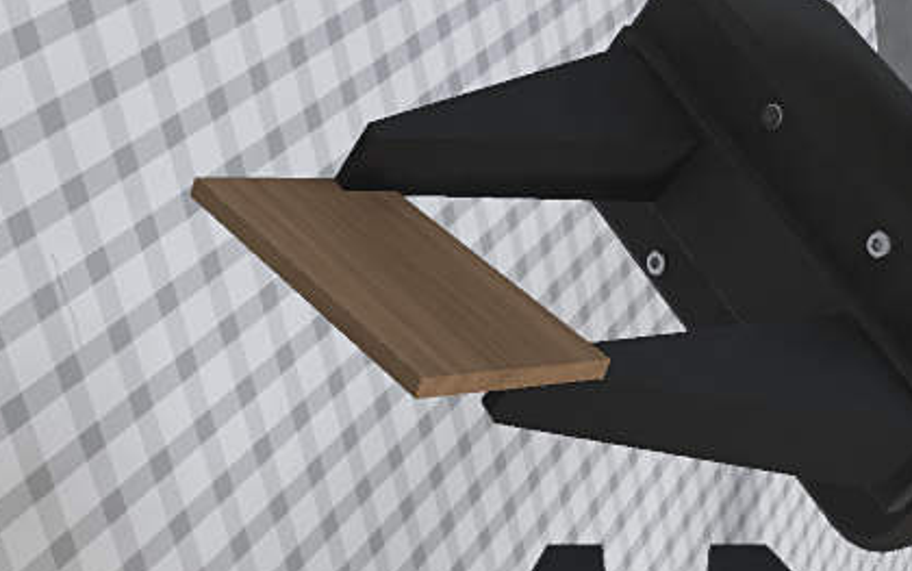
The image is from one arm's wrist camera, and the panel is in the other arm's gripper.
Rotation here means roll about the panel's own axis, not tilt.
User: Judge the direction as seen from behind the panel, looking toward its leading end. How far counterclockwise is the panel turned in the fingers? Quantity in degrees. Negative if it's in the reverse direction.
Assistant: -17
